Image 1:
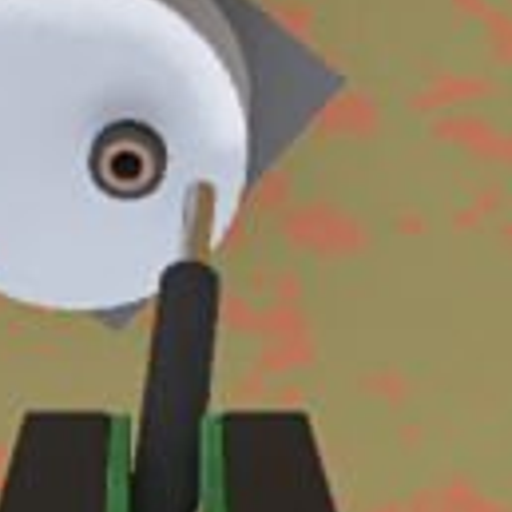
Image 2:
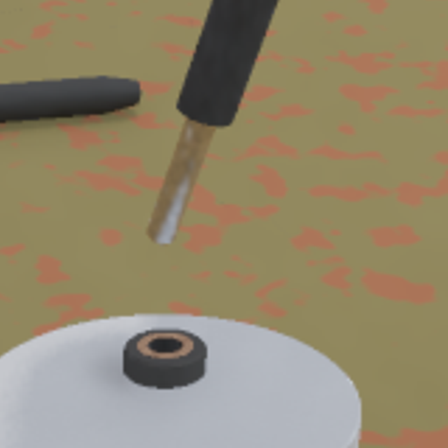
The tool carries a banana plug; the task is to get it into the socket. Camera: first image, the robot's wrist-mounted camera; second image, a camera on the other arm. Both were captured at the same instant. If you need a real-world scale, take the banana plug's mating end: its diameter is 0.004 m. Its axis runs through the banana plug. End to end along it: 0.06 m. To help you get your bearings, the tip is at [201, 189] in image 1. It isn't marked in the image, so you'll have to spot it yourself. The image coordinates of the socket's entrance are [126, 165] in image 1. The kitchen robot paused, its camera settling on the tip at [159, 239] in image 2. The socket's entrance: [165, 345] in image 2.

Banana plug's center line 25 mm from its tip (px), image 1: [185, 322]
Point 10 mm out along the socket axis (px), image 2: [167, 275]
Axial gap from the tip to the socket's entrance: 10.3 mm
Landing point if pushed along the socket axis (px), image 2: [157, 309]
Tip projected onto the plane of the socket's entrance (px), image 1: [204, 160]

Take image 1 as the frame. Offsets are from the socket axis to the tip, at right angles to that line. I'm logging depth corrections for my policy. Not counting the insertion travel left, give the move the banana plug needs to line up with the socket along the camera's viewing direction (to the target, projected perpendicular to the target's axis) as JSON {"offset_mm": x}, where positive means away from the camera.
{"offset_mm": 2.8}

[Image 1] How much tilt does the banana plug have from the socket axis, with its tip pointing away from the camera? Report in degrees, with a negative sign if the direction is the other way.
-17

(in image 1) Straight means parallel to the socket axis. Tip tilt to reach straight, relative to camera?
17° away from the camera.
